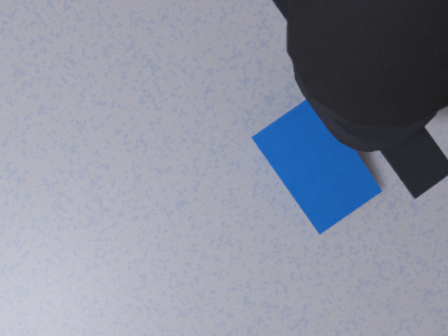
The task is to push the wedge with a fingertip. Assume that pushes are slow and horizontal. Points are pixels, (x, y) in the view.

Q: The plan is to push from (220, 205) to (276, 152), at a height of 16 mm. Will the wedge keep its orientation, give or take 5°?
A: No.
